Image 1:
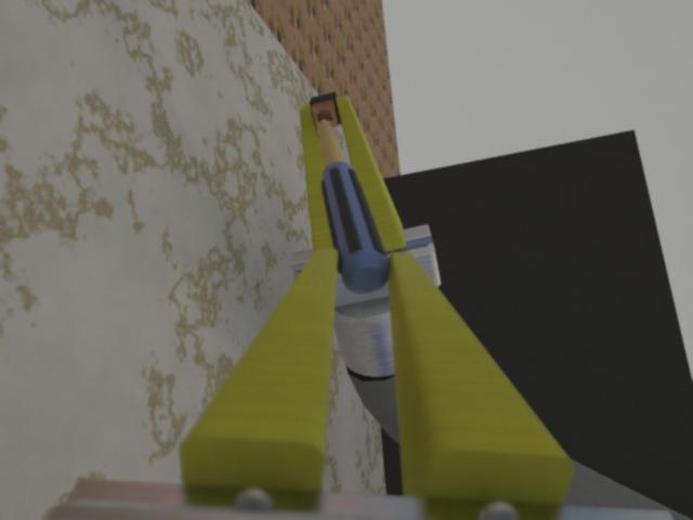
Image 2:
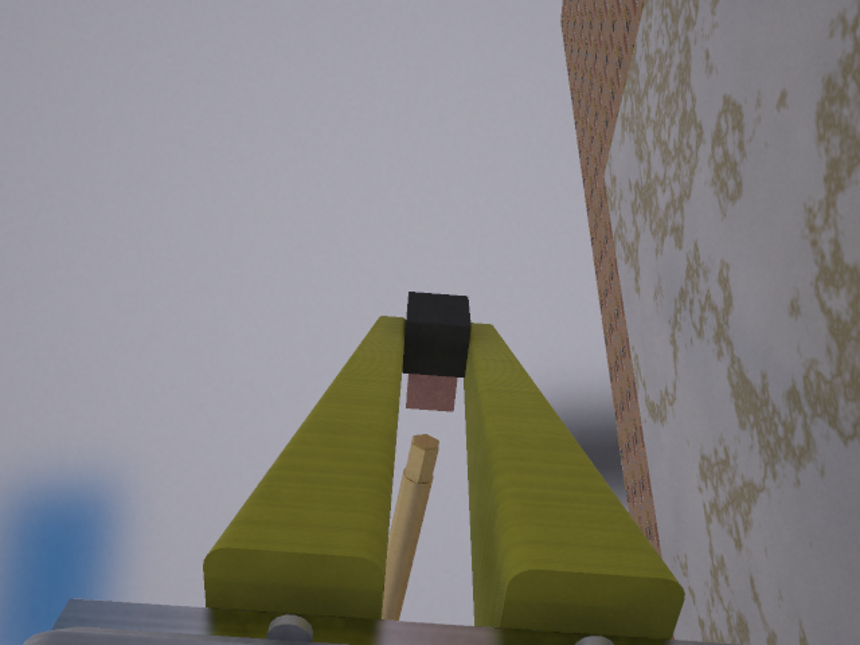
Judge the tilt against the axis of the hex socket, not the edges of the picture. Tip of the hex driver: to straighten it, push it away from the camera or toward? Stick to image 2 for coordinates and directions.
Toward

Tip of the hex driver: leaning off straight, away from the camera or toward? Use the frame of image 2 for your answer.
Away

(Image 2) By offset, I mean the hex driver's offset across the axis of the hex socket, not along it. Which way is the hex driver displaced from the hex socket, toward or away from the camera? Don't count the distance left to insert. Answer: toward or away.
toward

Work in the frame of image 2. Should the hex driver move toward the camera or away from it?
away

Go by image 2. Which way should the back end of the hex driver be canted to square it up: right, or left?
It should be canted right.

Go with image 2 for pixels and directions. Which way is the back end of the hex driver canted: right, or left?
It's canted left.

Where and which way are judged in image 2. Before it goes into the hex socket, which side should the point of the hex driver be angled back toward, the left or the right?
It should be angled back toward the left.
